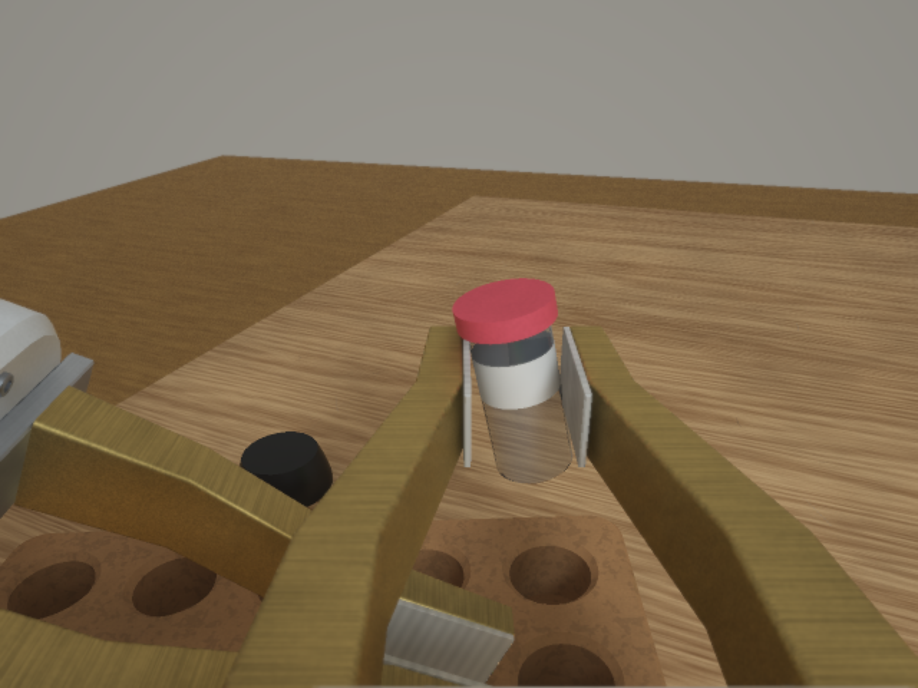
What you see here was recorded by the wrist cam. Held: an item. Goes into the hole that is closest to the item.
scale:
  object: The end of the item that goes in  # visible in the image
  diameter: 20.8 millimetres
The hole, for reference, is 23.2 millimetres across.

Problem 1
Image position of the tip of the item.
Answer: [534, 461]
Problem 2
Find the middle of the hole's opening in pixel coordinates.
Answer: [550, 568]
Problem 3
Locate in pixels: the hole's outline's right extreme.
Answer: [591, 570]
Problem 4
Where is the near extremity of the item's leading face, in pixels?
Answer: [534, 483]
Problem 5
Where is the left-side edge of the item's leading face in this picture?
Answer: [500, 465]
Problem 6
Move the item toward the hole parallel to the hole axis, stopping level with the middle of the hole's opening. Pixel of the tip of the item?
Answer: [535, 557]
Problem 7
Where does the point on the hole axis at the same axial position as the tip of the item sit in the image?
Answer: [550, 471]
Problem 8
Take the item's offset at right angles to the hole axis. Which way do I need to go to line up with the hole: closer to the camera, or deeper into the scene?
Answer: Closer to the camera.
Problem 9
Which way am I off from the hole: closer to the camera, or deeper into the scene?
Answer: Deeper into the scene.
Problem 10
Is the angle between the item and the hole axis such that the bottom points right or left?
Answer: right
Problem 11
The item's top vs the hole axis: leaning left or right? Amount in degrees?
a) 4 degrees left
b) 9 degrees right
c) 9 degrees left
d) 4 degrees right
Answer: c
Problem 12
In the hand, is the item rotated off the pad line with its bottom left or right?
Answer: right
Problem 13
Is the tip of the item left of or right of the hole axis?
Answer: left
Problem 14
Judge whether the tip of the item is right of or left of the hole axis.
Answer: left
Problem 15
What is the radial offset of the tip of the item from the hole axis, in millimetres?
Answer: 6.0
